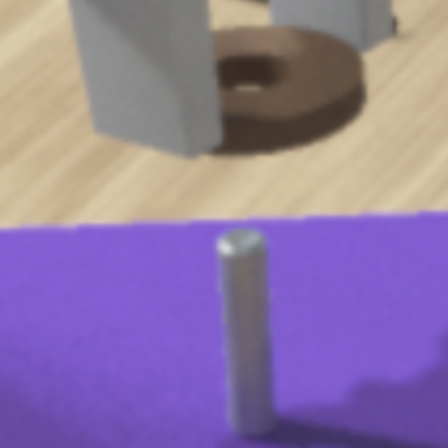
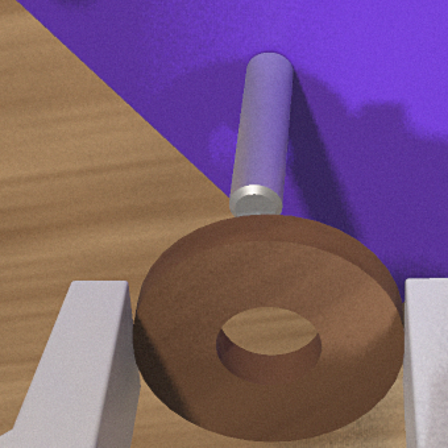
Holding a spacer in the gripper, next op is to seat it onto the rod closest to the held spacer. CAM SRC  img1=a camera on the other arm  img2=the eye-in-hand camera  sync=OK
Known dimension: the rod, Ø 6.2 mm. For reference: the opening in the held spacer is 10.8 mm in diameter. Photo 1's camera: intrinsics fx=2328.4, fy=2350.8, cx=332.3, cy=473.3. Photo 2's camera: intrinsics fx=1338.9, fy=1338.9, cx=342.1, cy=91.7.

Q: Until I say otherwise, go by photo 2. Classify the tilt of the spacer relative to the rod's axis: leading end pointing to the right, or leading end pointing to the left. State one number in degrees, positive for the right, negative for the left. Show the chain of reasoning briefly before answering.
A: Leading end at [270, 317]
10 mm back along its center line: [266, 386]
If it were straight, that would be at [264, 390]
The difference has a component of 1.7 px to the right
At about 10.17 px/mm, that's 1.7 / 10.17 = 0.2 mm
Its rear end leans asin(0.2 / 10) = 1° that way, so its leading end points to the left
So: -1
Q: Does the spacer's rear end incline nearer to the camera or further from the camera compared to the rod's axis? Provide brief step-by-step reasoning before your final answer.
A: If it were straight, the spacer would be seen about 46° from end-on
It's seen about 42° from end-on
Its rear end leans 46 - 42 = 4° nearer to the camera, so its leading end points further from the camera
So: Nearer
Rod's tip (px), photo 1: [242, 237]
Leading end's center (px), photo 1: [251, 106]
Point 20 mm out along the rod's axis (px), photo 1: [233, 90]
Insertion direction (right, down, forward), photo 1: [0.03, 0.81, 0.59]
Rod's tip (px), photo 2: [255, 209]
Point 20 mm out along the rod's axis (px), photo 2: [241, 337]
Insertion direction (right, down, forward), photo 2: [0.02, -0.59, 0.81]
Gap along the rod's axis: 16.8 mm
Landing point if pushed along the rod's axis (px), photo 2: [279, 211]
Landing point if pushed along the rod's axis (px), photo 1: [257, 228]
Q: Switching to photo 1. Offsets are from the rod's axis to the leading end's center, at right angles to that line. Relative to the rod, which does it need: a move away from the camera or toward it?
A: toward
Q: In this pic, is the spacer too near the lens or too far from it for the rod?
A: Too far
